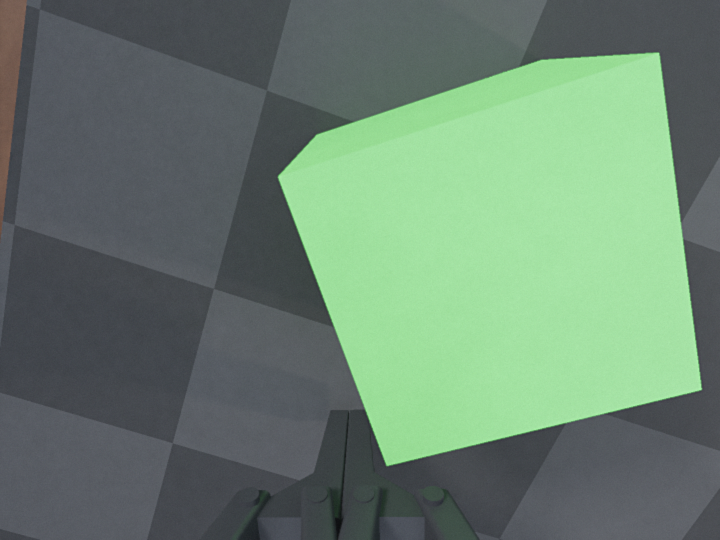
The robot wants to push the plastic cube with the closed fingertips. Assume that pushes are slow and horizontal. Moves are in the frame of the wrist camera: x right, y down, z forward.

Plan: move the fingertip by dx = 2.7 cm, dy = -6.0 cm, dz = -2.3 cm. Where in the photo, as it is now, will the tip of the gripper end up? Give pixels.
[457, 208]

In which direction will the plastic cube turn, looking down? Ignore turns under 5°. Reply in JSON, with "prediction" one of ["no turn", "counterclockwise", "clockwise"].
{"prediction": "clockwise"}

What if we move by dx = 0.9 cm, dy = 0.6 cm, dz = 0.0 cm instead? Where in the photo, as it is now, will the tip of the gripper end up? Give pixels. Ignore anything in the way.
[380, 449]
